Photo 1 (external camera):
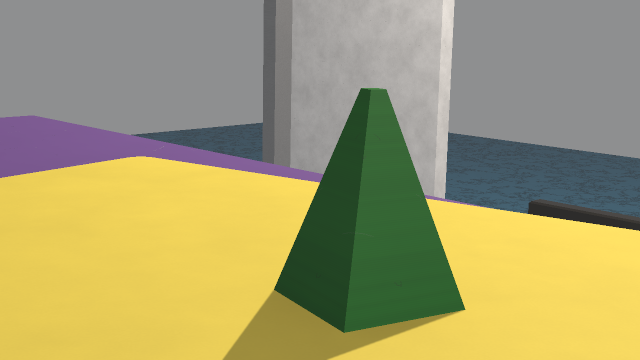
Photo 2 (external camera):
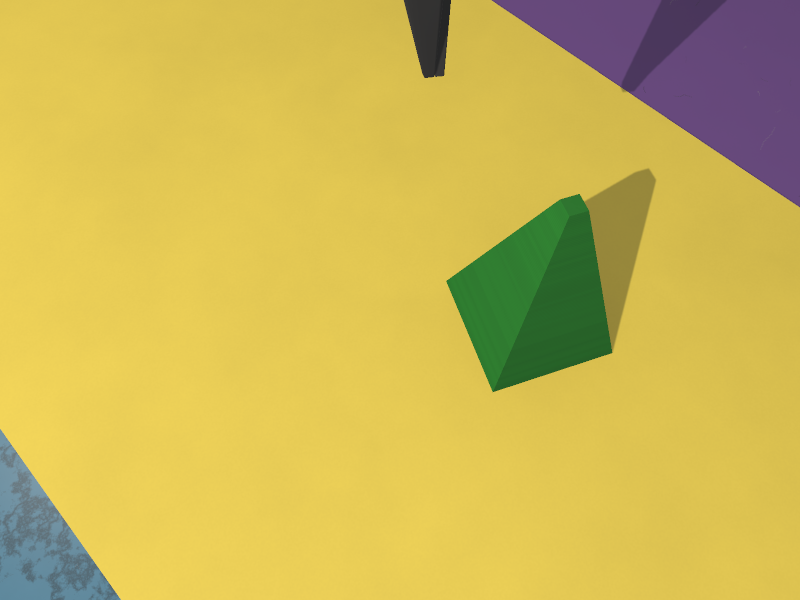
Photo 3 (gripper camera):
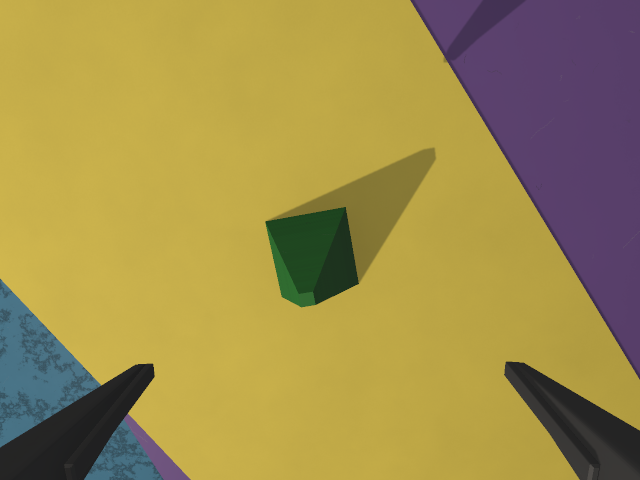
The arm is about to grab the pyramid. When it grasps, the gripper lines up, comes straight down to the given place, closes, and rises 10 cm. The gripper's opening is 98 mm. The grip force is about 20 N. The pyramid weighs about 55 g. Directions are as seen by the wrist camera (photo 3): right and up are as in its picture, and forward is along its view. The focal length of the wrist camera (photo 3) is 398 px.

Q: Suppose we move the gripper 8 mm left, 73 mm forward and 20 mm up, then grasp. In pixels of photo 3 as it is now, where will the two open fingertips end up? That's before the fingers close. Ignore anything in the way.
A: (202, 275) and (413, 273)

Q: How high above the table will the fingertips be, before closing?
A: 49 mm

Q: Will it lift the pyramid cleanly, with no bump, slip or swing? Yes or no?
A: Yes

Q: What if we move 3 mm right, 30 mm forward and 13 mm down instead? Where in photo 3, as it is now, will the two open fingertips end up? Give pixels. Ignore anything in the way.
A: (197, 378) and (473, 377)

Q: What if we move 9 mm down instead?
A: (154, 402) and (504, 401)
